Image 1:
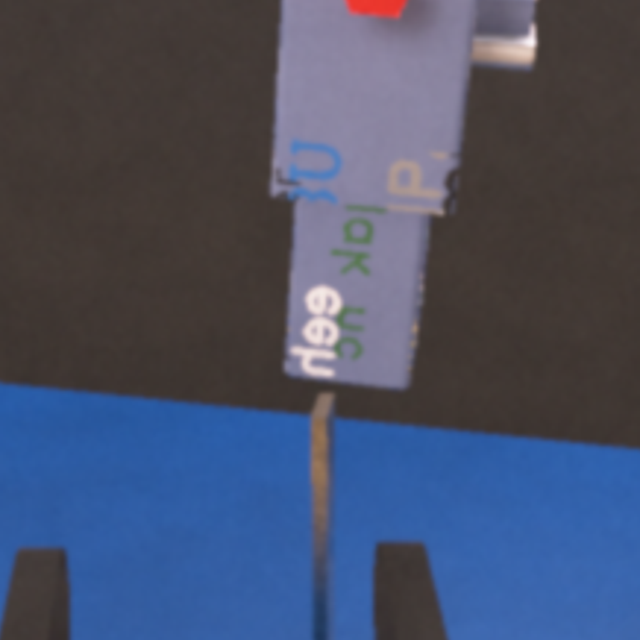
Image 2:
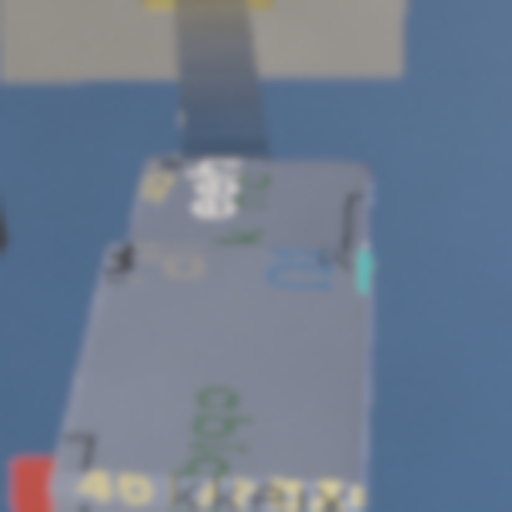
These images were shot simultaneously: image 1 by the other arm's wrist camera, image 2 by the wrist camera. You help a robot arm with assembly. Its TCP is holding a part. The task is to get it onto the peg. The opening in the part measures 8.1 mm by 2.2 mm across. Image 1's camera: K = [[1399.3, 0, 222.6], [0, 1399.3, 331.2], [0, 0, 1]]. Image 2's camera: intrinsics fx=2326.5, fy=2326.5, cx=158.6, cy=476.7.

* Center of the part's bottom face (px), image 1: (354, 345)
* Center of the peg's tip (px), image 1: (323, 405)
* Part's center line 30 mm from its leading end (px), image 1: (378, 77)
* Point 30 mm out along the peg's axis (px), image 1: (321, 133)
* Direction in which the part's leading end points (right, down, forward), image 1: [-0.04, 0.90, 0.43]
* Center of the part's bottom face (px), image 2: (256, 227)
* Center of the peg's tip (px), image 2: (226, 164)
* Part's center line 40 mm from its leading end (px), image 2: (219, 494)
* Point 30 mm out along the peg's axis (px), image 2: (240, 311)
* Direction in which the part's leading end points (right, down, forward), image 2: [0.10, -0.56, 0.82]
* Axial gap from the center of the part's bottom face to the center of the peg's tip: 6.3 mm
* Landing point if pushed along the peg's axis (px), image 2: (253, 199)
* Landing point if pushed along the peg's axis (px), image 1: (354, 398)
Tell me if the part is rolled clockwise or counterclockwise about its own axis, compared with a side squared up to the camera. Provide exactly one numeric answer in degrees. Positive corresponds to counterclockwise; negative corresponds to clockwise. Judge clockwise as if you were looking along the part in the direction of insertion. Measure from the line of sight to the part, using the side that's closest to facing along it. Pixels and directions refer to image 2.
7
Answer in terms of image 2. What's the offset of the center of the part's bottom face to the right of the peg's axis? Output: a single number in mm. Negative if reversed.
2.0
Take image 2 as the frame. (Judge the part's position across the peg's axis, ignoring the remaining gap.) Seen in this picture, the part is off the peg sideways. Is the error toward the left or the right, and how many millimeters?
Toward the right, 2.0 mm
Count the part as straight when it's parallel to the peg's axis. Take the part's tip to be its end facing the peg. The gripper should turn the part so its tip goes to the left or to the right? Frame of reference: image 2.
So the tip goes to the left.
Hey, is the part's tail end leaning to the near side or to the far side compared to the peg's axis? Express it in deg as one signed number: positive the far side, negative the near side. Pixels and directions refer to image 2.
5
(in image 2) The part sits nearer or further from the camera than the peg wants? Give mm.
Further, 3.5 mm.
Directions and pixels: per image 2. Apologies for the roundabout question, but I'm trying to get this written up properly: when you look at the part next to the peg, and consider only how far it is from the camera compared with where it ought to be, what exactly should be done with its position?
Move it closer to the camera
